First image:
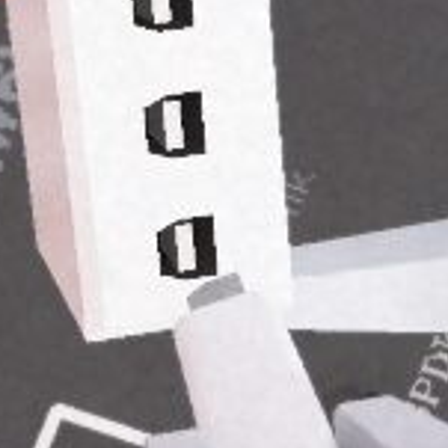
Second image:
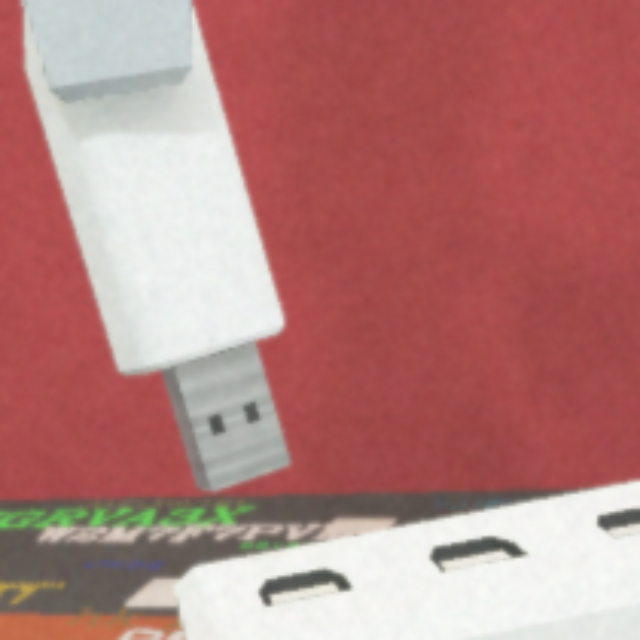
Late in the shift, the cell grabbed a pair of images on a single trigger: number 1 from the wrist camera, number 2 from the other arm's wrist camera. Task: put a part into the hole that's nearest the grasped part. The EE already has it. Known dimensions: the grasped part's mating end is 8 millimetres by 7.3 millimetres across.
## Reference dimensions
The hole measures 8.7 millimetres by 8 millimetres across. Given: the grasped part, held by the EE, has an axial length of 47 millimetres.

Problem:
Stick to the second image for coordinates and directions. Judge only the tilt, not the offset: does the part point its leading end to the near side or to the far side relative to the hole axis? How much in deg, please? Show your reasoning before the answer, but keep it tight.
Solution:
If it were straight, the part would be seen about 76° from end-on
It's seen about 82° from end-on
Its back end leans 82 - 76 = 6° to the far side, so its leading end points to the near side
=> near side, 6°

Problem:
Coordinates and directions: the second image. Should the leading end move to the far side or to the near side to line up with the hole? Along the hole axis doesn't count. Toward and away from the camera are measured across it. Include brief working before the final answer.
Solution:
The second image: leading end at (239, 477), hole at (302, 585)
The first image: leading end at (219, 306), hole at (187, 249)
Let g be the gap along the axis, d the offset away from the second image's camera, and s the offset to the right in the second image
s ≈ -4.3 mm
In the second image it looks 10.9 mm out along the axis: 0.94 g + 0.33 d + 0.01 s = 10.9
In the first image it looks -1.9 mm across the axis (right is positive): -0.75 d + 0.66 s = -1.9
Solving: g = 12.1 mm, d = -1.3 mm
=> far side

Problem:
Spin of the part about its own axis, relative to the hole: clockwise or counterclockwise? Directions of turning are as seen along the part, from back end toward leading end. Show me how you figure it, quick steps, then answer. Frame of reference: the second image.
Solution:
Across its leading end, its midline runs from (200, 490) to (277, 464)
Matched to the hole, that would run from (198, 489) to (279, 464)
So it's rolled about 14° counterclockwise
=> counterclockwise

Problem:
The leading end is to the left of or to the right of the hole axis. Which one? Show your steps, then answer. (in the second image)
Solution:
Leading end at (239, 477), hole at (302, 585)
Gap along the axis ≈ 11.9 mm
Pushed straight in, it lands at (258, 596)
Its miss has a component of 44.9 px left
Scale that way ≈ 10.42 px/mm
Offset = 44.9 / 10.42 = 4.3 mm
=> left
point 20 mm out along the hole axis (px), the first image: (228, 293)
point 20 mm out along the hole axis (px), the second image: (271, 383)
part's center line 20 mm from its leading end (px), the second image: (177, 269)
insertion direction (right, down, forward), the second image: [0.16, 0.95, 0.25]
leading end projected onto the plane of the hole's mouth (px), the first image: (195, 279)
